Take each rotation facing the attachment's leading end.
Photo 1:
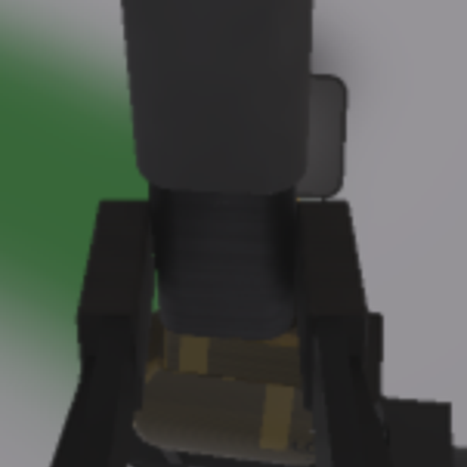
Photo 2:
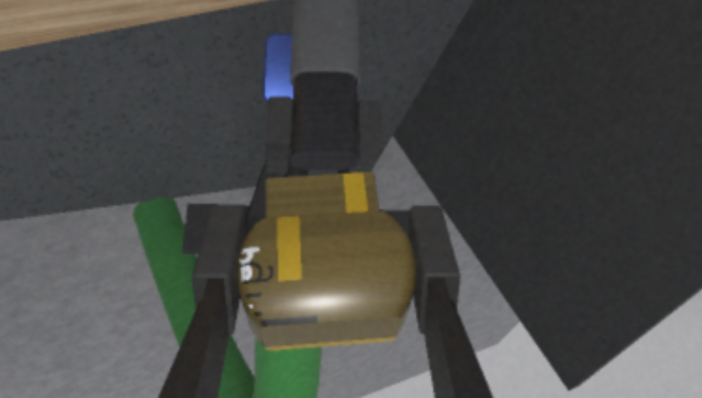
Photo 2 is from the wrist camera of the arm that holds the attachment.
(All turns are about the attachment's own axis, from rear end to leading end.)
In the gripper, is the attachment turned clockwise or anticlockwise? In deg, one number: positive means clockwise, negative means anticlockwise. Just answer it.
0
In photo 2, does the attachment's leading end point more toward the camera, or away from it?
away
